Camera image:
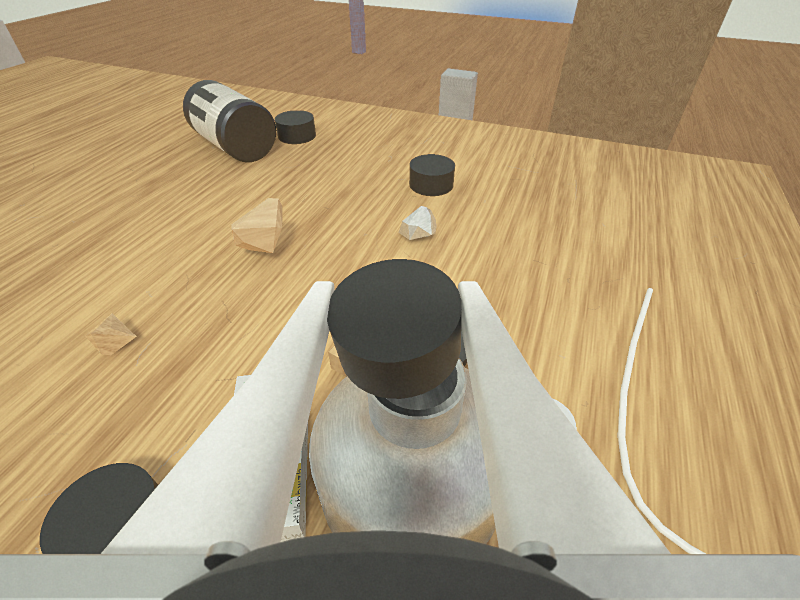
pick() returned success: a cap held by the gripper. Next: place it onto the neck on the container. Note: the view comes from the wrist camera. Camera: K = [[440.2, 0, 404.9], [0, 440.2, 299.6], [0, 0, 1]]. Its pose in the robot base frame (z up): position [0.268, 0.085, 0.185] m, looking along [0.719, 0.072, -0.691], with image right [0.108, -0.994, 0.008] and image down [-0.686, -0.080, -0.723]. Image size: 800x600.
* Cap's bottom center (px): (399, 344)
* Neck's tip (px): (416, 374)
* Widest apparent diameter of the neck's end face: 97 px
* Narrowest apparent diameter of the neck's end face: 78 px
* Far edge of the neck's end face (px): (416, 337)
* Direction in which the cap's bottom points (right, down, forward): [0.08, 0.66, 0.75]
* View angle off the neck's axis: 37°
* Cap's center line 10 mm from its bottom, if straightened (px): (399, 322)
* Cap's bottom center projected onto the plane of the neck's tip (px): (399, 366)
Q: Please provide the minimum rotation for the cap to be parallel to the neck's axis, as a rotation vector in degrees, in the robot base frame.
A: [5, 5, 0]
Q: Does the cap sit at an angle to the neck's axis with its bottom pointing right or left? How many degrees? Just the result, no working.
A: 5° right
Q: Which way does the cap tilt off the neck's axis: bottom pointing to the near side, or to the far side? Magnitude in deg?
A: 5° to the far side
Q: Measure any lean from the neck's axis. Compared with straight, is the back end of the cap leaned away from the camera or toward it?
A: Toward the camera
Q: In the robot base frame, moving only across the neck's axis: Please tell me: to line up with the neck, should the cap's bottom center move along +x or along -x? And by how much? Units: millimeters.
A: 2.3 mm -x
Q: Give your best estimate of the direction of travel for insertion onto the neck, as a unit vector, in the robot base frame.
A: [0.00, 0.00, -1.00]
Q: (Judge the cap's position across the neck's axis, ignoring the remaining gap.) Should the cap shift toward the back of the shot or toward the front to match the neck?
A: Toward the front
